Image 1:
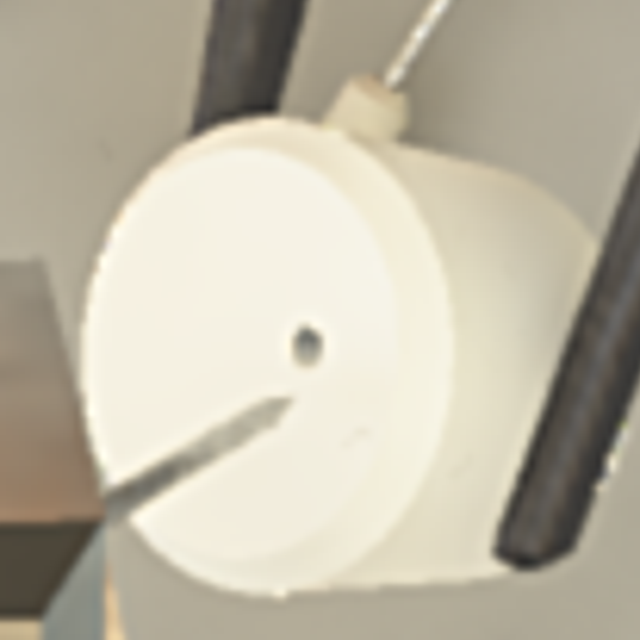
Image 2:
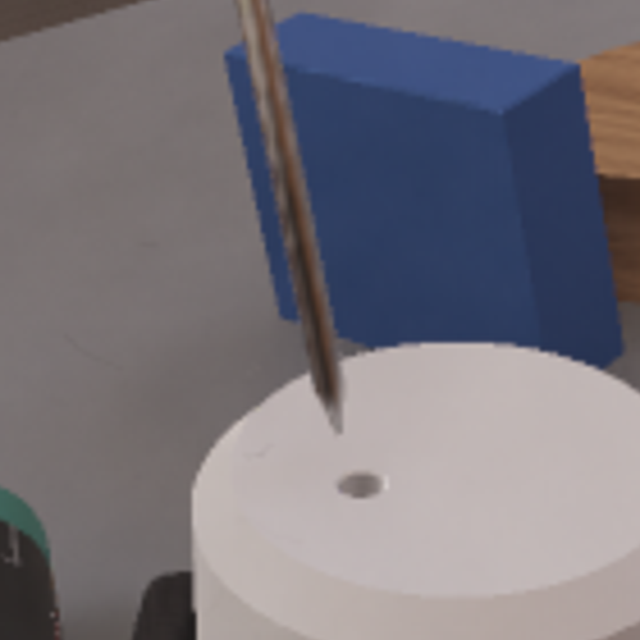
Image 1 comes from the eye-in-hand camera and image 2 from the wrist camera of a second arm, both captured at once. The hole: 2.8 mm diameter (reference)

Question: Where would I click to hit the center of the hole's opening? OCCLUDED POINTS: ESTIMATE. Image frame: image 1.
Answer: (305, 347)

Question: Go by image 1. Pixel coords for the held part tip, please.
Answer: (293, 398)

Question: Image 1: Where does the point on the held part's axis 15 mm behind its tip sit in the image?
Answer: (158, 478)

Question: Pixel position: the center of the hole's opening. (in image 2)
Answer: (361, 482)

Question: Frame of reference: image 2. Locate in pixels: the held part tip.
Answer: (339, 434)

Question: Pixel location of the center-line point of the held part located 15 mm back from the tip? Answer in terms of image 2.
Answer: (292, 200)

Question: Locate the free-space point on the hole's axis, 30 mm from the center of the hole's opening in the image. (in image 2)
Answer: (354, 25)

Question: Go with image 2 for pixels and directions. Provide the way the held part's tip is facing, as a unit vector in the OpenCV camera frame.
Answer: [0.20, 0.98, -0.01]

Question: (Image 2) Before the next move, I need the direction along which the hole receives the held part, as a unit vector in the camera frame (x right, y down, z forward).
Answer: [0.00, 0.96, 0.30]

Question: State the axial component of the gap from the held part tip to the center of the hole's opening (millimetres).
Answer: 1

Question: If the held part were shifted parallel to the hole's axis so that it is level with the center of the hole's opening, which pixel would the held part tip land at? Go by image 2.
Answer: (339, 454)

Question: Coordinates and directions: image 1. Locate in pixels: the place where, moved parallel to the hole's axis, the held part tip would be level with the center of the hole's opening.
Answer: (306, 398)

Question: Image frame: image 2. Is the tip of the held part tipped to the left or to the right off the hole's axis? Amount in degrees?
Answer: 10 deg right

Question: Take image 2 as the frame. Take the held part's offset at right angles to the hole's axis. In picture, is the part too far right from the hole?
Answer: No

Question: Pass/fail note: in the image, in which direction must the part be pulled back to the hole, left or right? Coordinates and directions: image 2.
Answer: Right

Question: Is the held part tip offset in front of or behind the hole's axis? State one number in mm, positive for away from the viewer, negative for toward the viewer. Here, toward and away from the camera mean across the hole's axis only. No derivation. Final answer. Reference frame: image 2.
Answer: 3

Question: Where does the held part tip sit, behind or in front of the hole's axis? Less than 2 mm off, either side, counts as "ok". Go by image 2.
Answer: behind

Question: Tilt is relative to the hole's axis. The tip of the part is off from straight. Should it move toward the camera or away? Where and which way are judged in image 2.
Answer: away

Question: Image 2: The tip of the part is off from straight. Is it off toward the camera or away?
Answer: toward
